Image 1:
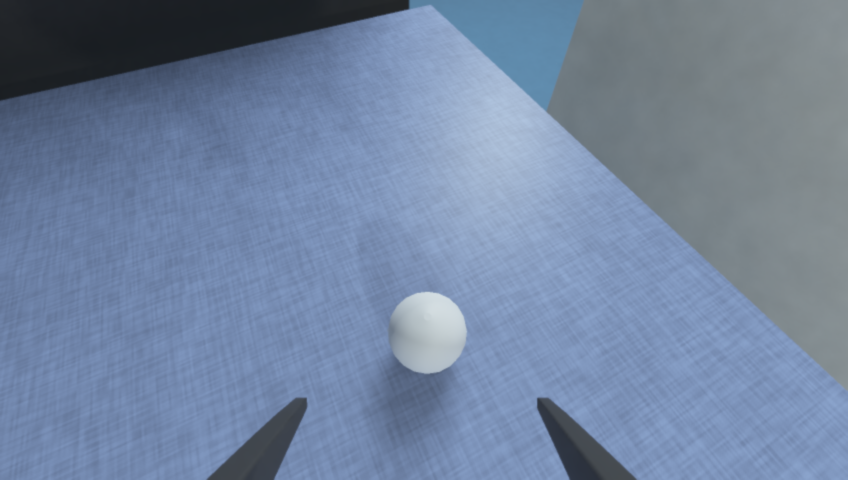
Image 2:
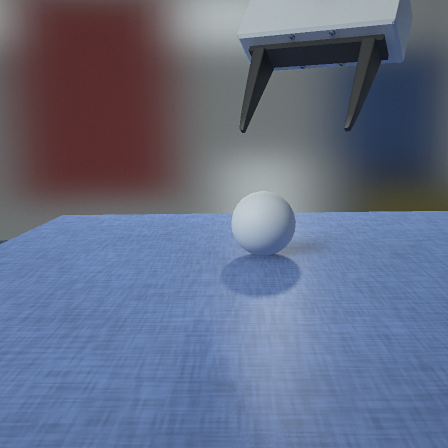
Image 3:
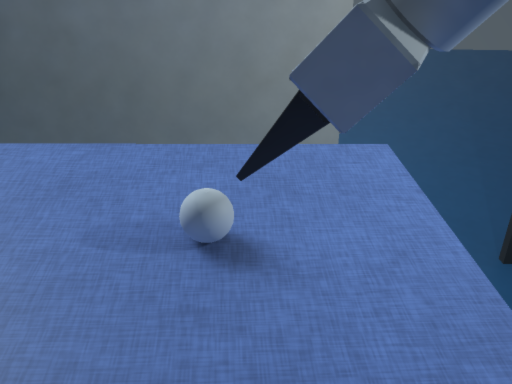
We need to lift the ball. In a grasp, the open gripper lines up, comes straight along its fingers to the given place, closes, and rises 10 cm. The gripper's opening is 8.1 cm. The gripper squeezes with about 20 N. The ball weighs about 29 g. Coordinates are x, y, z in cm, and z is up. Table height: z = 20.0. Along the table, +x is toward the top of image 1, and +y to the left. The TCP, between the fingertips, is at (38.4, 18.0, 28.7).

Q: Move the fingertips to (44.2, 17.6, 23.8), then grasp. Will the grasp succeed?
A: No
